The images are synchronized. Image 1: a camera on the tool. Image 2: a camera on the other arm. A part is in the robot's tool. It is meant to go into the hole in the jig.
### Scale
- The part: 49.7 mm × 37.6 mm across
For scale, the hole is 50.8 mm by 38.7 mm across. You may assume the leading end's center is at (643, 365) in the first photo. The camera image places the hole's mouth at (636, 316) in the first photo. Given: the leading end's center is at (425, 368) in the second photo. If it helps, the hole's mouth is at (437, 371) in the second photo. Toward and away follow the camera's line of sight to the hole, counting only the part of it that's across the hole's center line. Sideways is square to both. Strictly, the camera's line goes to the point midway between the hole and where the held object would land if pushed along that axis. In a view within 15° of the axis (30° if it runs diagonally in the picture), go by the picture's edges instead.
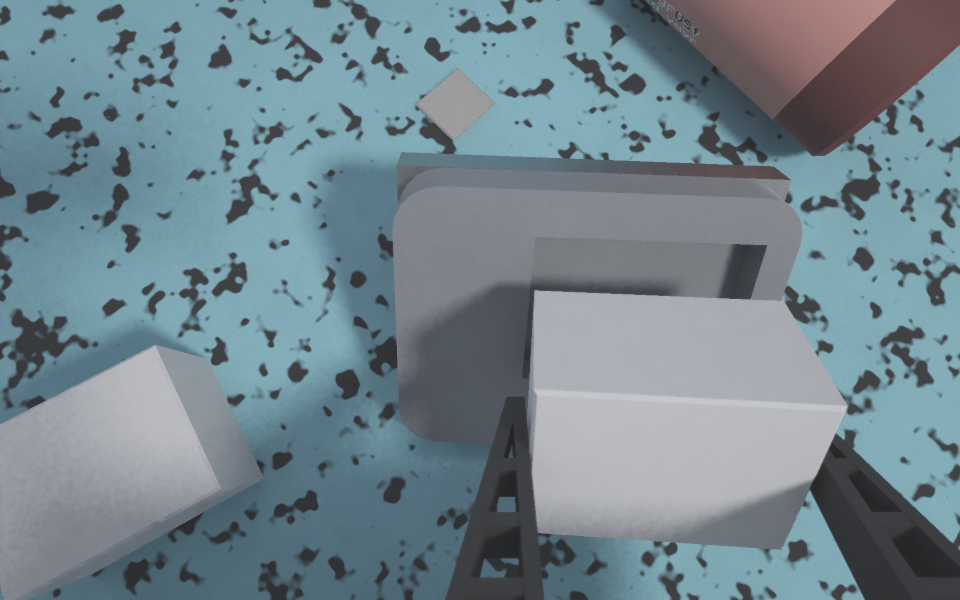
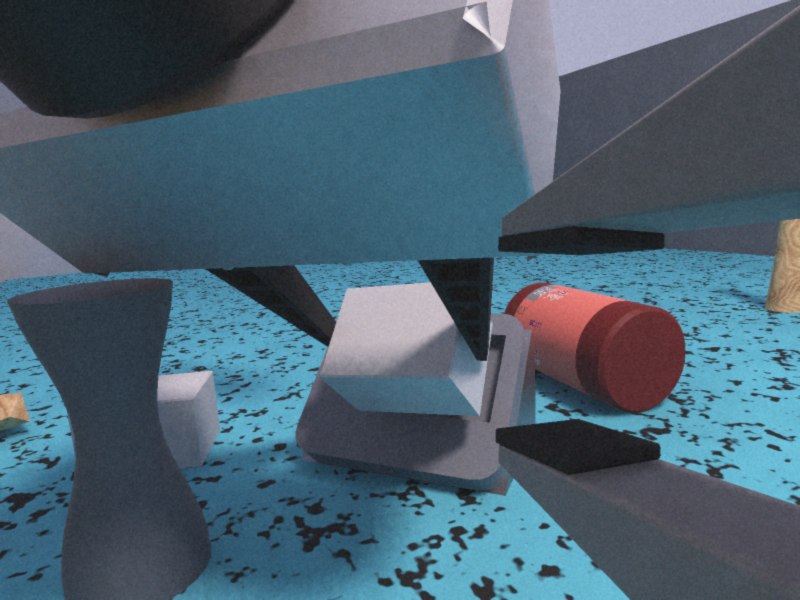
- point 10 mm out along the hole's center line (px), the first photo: (646, 340)
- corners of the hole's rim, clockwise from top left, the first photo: (535, 237), (767, 245), (723, 384), (521, 378)
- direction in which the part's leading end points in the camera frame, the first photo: [0.08, -0.55, 0.83]
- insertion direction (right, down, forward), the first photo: [0.00, -0.51, 0.86]
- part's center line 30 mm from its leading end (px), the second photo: (393, 329)
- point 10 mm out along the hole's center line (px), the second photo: (431, 359)
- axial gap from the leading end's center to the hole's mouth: 12 mm
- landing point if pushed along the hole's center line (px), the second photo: (434, 382)
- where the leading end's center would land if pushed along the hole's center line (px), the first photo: (631, 334)
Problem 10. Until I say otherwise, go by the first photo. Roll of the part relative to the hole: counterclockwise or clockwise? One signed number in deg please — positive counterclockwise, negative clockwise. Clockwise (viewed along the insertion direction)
+2
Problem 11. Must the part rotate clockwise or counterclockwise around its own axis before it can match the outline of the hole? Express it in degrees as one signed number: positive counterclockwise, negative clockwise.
-2
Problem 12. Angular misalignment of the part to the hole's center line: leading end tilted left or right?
right
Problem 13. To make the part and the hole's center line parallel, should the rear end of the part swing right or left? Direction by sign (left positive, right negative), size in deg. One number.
-6
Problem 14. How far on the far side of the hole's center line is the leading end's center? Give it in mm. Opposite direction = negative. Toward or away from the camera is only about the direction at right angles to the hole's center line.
+4
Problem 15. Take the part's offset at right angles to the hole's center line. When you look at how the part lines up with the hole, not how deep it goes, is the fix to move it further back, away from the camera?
No
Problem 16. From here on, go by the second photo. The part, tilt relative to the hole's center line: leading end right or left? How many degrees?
right, 5°
